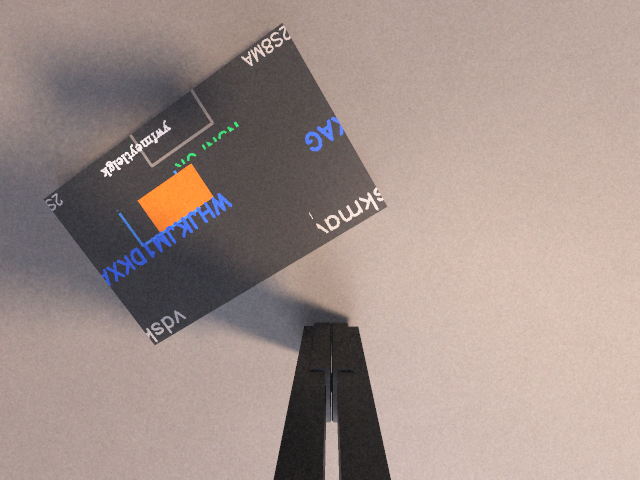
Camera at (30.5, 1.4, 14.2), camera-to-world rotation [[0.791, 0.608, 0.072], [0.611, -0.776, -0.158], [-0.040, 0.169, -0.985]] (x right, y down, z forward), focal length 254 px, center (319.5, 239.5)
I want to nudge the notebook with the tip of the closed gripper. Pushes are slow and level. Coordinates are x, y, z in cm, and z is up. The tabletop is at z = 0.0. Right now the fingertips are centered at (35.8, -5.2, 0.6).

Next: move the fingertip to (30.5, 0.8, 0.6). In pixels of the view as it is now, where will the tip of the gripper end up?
(322, 205)

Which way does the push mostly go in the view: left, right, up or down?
up

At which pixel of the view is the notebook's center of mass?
(216, 202)

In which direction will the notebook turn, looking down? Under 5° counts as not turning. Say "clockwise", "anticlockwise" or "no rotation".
anticlockwise
